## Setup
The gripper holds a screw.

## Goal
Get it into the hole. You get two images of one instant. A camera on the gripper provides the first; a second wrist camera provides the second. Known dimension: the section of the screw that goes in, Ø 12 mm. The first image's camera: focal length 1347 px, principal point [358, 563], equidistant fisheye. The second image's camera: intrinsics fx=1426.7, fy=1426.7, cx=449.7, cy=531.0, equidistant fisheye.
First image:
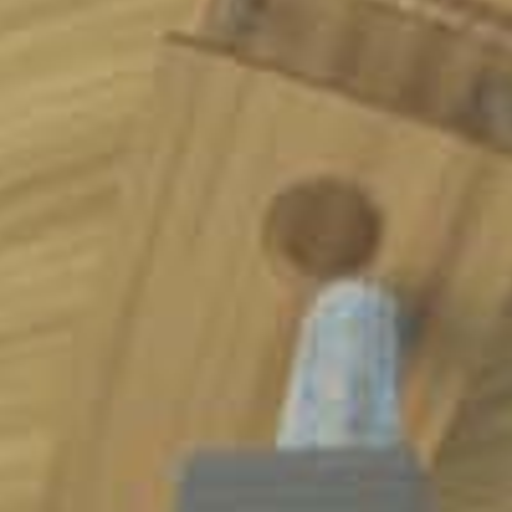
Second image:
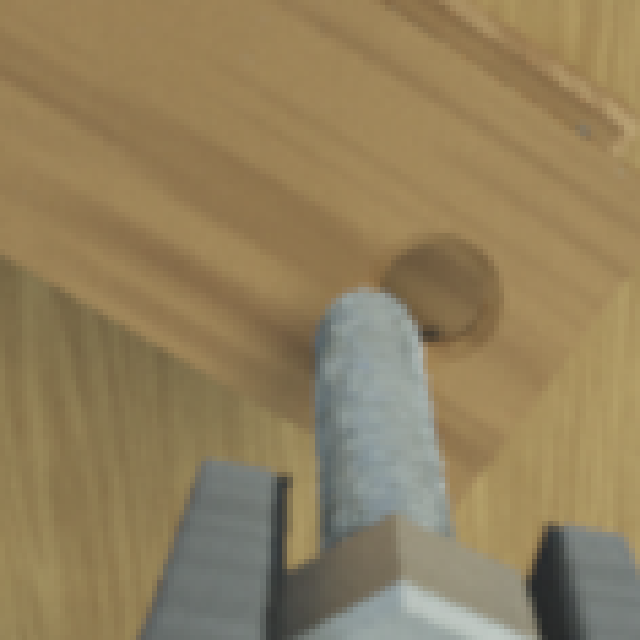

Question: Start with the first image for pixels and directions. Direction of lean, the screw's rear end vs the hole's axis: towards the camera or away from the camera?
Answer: Towards
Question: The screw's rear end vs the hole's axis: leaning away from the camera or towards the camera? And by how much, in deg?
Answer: Towards, 3°
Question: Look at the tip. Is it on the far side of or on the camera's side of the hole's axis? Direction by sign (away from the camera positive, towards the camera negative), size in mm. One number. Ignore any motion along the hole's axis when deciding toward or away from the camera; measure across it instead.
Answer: 6.7
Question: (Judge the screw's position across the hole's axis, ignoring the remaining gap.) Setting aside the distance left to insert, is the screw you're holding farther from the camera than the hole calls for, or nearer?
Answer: Farther
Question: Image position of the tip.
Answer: [354, 323]
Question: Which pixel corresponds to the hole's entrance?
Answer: [329, 239]
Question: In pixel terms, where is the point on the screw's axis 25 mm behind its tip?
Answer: [339, 423]
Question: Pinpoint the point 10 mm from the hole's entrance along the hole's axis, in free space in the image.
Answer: [322, 274]
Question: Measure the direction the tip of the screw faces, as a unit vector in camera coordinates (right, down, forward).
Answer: [0.06, -0.57, 0.82]
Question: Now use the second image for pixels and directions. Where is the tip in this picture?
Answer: [365, 336]
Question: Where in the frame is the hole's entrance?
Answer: [432, 299]
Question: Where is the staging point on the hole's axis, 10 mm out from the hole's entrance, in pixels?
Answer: [434, 326]
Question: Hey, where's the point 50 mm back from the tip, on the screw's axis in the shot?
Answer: [386, 541]
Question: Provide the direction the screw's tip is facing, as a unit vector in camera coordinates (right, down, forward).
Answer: [-0.09, -0.47, 0.88]
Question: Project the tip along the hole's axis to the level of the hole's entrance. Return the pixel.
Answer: [366, 314]
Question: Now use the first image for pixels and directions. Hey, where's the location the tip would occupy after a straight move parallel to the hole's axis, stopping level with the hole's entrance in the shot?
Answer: [359, 292]
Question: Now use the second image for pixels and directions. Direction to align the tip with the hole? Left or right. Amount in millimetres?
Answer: Right, 8.0 mm
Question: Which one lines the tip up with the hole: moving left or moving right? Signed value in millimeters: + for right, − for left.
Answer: 8.0
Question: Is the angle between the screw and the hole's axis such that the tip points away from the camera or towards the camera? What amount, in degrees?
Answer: Towards, 1°
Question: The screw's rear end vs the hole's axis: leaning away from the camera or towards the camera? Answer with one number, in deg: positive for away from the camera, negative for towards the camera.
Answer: 1
